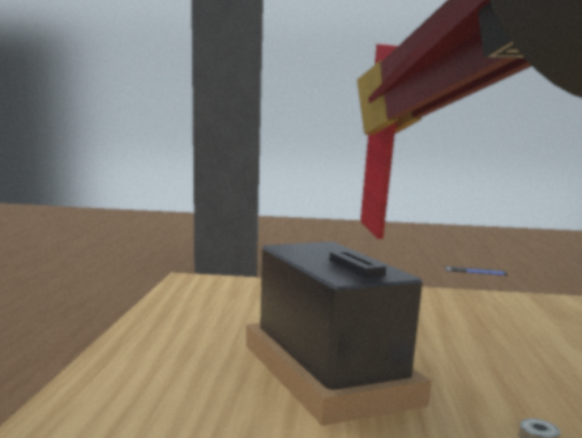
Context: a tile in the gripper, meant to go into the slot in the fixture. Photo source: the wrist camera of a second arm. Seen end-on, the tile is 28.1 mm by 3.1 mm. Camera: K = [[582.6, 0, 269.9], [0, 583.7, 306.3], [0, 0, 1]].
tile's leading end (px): (371, 230)
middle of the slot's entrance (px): (356, 258)
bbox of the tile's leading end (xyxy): [359, 221, 383, 239]
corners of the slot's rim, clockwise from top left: (339, 252), (346, 252), (375, 264), (368, 265)
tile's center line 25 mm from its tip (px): (376, 180)
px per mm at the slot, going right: 2.0
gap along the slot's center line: 14 mm
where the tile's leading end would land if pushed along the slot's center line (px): (368, 257)
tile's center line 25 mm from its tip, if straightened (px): (375, 179)
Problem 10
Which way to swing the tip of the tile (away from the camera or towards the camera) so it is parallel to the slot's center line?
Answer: towards
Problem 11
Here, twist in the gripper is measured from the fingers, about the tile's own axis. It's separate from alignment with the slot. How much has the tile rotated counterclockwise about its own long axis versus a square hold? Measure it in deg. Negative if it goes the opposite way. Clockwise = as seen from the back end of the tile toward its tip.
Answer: -12
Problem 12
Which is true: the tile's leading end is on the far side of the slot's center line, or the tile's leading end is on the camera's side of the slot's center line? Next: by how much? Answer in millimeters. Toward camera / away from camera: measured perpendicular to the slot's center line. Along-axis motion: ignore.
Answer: Can't tell exactly from this view: probably between 7 mm to the camera's side and 6 mm to the far side. A closer look or another angle would help.
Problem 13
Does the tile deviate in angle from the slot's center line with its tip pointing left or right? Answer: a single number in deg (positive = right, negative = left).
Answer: -1
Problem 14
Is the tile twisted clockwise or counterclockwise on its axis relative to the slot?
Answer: clockwise
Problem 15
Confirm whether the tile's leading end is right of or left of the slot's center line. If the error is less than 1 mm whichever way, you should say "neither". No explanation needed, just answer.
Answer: right
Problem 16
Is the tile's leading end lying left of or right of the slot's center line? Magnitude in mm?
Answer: 6 mm right
